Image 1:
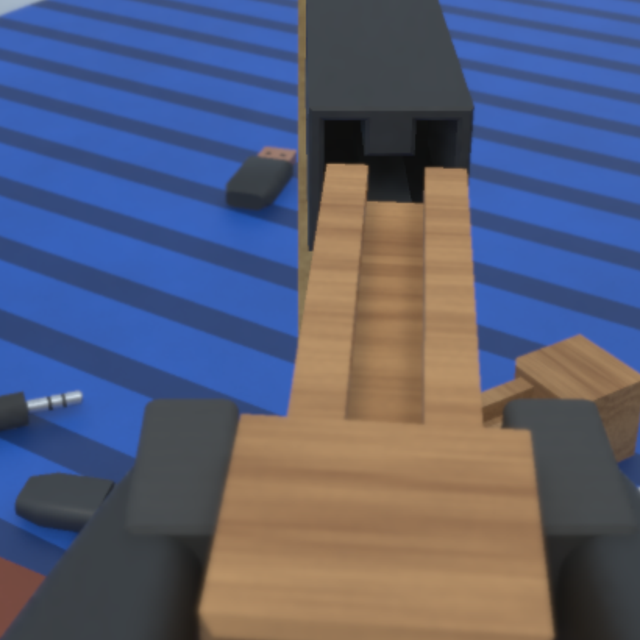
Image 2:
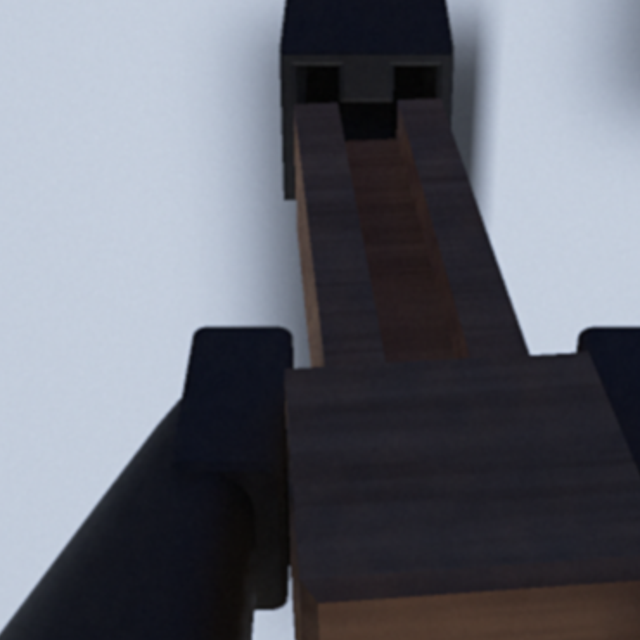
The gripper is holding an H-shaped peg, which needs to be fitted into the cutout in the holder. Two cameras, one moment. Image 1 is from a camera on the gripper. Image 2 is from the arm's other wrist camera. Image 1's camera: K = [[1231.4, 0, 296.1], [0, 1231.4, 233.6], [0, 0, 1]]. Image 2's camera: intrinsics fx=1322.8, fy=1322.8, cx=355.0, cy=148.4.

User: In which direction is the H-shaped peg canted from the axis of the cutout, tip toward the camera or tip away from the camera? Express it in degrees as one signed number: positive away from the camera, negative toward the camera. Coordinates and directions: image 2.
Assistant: 1.7
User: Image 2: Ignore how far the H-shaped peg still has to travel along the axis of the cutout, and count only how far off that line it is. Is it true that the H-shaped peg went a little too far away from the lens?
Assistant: No
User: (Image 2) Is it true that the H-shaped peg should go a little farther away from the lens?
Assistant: Yes
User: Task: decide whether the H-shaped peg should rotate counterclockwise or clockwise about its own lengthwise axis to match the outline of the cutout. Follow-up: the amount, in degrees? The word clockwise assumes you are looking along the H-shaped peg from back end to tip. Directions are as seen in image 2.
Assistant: 0.0°
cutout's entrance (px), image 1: (388, 182)
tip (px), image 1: (394, 227)
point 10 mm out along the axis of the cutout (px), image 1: (394, 219)
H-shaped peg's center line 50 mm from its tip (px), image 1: (379, 526)
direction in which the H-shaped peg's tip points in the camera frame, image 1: [0.09, -0.49, 0.86]
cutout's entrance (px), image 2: (366, 129)
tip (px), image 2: (367, 166)
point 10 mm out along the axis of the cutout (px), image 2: (367, 172)
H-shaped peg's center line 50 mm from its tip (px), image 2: (432, 474)
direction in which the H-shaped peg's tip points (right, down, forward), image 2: [-0.09, -0.46, 0.88]
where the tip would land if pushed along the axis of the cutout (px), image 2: (366, 123)
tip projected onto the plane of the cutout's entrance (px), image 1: (388, 188)
